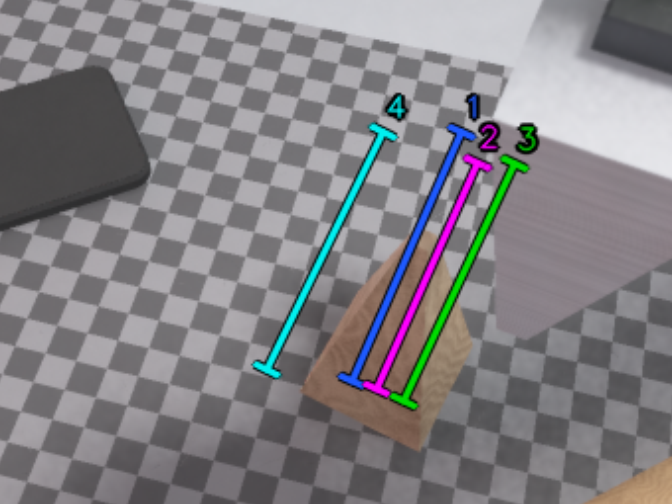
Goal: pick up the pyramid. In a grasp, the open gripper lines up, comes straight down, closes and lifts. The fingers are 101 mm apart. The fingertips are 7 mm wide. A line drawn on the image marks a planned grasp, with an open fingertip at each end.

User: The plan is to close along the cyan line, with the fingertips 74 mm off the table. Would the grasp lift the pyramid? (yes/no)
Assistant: no
